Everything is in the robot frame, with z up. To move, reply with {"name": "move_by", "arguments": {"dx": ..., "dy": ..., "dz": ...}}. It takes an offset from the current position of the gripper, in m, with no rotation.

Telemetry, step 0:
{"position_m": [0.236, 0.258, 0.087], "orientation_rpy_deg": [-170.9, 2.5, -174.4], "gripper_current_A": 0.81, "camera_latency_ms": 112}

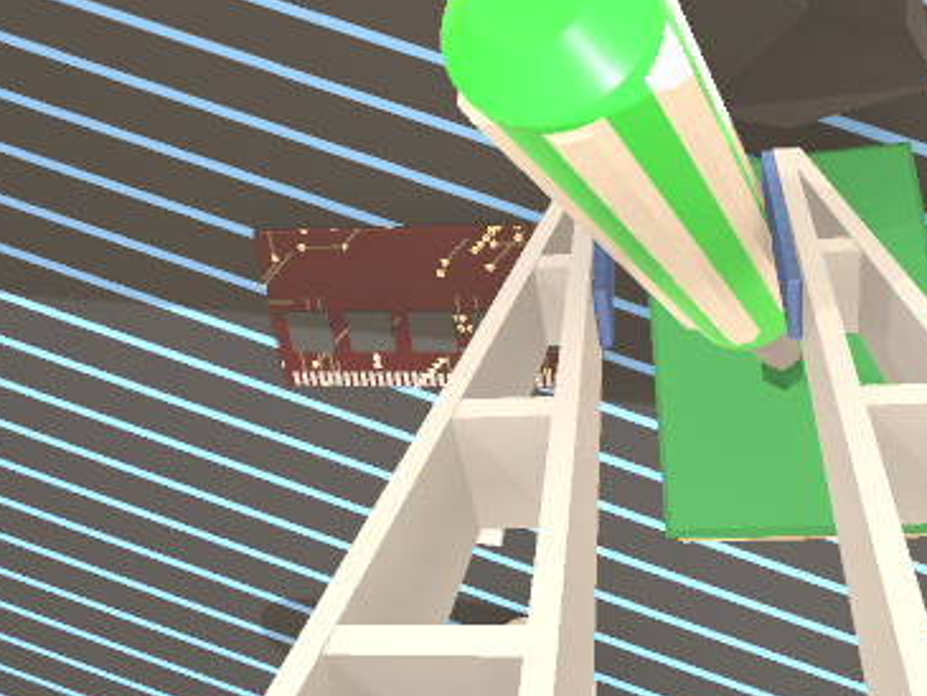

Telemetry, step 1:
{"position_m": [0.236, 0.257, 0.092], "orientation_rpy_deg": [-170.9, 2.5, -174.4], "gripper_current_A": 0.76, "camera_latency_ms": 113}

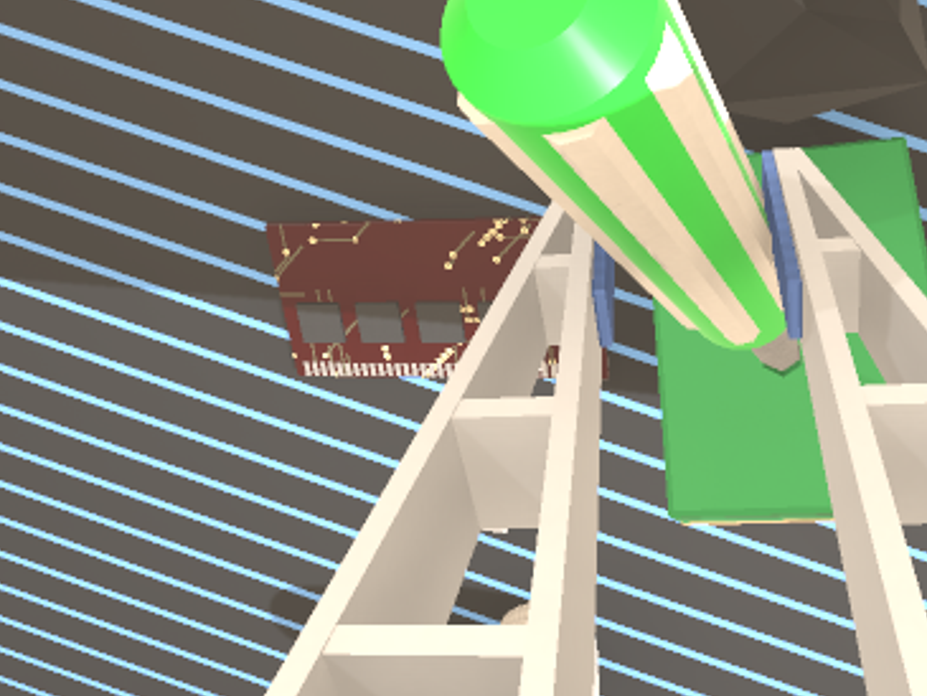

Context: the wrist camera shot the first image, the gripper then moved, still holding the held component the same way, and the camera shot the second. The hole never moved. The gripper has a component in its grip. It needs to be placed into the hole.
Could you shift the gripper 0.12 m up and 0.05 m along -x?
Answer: {"name": "move_by", "arguments": {"dx": -0.050, "dy": 0.000, "dz": 0.120}}
